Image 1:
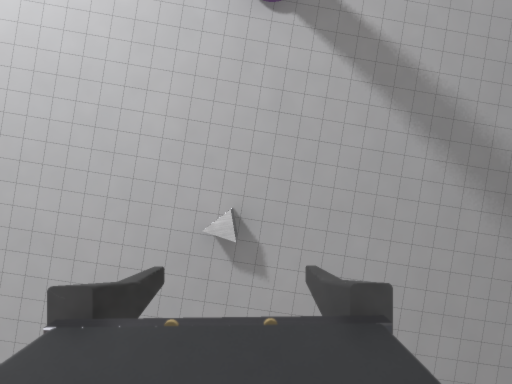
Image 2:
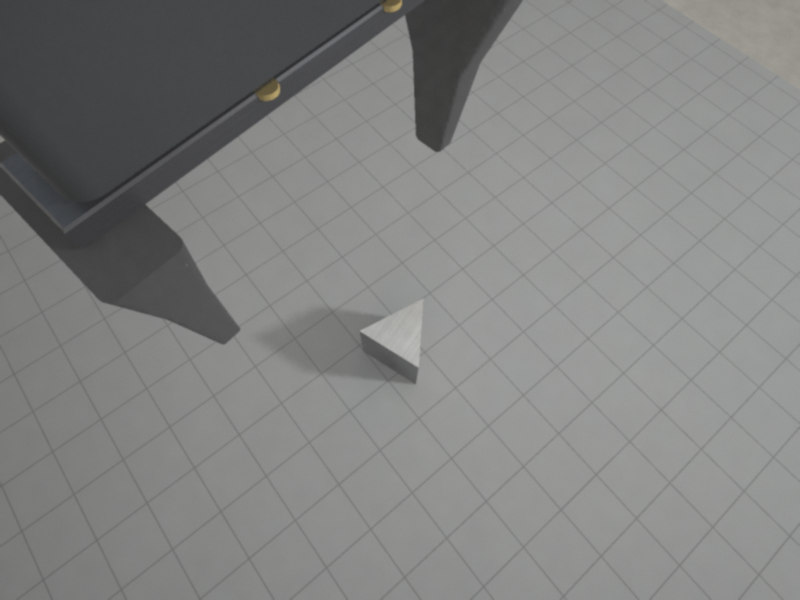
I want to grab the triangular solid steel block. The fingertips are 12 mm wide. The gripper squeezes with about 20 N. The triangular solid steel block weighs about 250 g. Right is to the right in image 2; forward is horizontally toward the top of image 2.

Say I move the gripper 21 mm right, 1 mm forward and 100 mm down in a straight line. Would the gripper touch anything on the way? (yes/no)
no
